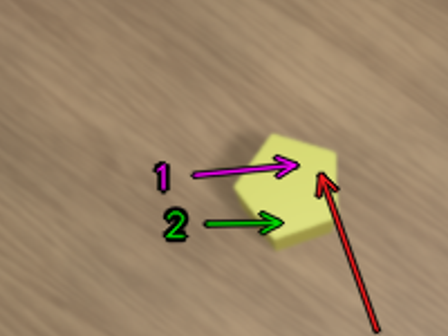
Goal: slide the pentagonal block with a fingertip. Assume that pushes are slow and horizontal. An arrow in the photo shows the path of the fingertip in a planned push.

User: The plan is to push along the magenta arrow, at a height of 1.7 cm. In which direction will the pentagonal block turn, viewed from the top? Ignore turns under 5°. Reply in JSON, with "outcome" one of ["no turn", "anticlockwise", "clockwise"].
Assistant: {"outcome": "clockwise"}
